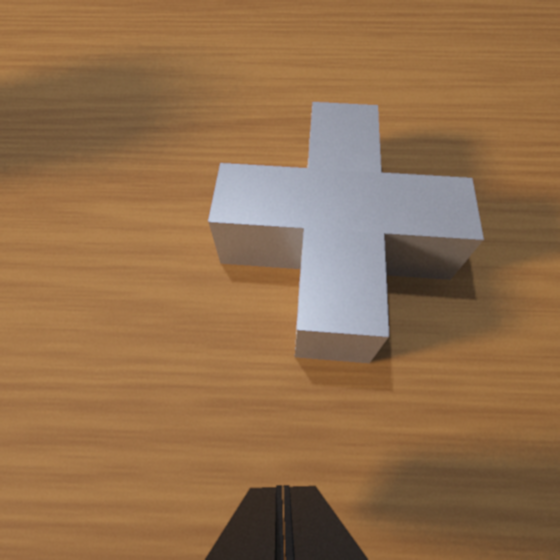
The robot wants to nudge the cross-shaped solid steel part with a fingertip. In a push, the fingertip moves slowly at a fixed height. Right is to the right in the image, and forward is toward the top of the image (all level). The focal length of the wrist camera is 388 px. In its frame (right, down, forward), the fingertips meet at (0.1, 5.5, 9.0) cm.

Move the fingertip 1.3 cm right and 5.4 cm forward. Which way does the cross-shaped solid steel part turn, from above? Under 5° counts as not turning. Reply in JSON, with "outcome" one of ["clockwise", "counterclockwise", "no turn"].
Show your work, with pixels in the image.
The push goes from (283, 514) to (325, 300).
In the image, it goes mostly up.
The center of mass is at (338, 223). Projected to the push's height, it's at (340, 216).
The push's line passes through the center of mass.
Pushing up, through the center of mass, slides it with almost no turn.
Answer: {"outcome": "no turn"}
